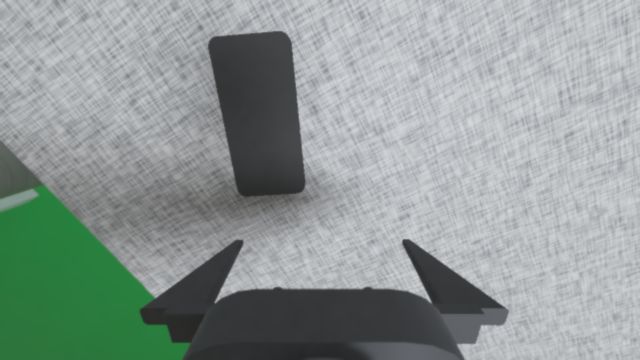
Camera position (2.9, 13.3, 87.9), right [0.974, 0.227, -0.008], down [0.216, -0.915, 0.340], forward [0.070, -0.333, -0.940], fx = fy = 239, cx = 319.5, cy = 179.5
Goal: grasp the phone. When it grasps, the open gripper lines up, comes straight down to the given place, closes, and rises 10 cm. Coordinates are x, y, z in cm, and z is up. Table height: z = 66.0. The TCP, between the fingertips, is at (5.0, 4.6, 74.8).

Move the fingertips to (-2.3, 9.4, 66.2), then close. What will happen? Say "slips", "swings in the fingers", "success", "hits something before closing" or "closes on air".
success

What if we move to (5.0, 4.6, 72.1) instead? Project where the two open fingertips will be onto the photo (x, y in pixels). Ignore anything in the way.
(254, 220) and (390, 220)

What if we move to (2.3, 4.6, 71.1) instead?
(223, 207) and (354, 207)

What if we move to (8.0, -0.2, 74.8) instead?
(278, 305) and (419, 305)

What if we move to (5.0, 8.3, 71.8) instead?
(262, 173) and (406, 173)

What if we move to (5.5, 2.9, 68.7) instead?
(267, 219) and (379, 219)

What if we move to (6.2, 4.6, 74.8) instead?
(262, 245) and (419, 245)

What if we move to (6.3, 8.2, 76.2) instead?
(268, 206) and (457, 205)

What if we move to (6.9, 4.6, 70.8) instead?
(282, 217) and (409, 217)
